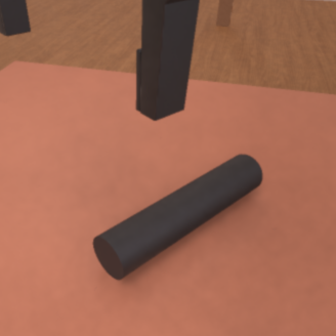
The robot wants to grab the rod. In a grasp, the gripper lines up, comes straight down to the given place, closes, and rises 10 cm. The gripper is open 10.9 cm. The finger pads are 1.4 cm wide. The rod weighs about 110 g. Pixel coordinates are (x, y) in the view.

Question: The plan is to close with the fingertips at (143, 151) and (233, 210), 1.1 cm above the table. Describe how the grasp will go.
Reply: It's held firmly, and lifts cleanly.
